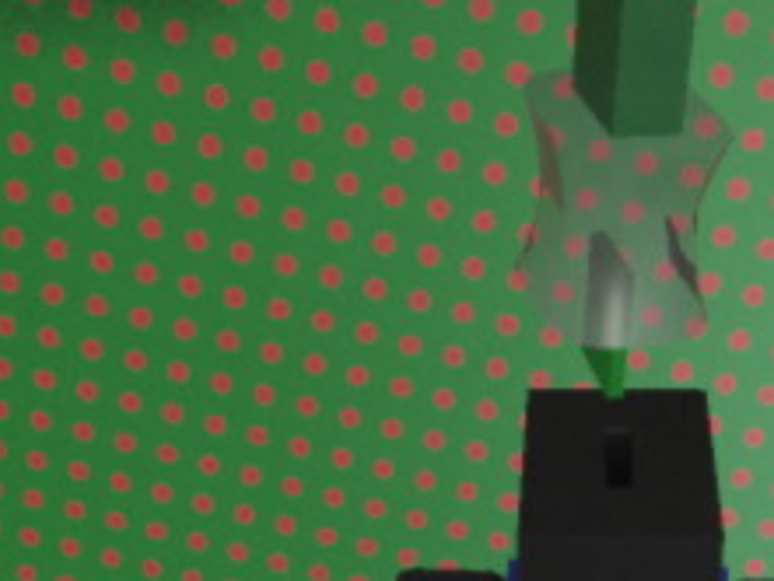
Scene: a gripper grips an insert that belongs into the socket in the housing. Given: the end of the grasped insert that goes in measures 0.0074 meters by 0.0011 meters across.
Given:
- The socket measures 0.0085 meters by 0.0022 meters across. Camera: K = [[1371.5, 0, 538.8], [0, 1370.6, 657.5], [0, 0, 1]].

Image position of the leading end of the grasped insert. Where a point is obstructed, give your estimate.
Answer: [601, 375]
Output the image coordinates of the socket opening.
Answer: [618, 456]
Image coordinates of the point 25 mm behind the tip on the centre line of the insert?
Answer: [631, 37]
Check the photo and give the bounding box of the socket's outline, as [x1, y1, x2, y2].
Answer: [604, 429, 633, 485]
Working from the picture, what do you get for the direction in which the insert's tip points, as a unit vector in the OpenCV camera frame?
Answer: [-0.05, 0.75, 0.65]
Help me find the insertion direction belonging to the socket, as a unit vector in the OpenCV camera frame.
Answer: [0.01, 0.76, 0.65]
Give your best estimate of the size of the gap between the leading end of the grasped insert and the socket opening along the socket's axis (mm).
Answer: 7.5 mm
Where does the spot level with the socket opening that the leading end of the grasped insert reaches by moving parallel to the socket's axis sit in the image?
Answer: [599, 456]
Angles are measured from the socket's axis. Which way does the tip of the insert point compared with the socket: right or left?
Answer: Left
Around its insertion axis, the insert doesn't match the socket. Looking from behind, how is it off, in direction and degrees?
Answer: Counter-clockwise by 16°
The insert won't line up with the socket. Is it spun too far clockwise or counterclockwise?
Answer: It's spun 16° too far counterclockwise.
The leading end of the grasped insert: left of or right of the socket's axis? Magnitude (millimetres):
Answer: Left, 1.5 mm
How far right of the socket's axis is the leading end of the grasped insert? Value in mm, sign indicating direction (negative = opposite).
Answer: -1.5
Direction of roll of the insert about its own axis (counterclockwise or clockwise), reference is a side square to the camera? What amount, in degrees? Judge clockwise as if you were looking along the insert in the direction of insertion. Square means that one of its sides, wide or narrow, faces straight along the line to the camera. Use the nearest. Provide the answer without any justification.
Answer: Counterclockwise, 19°
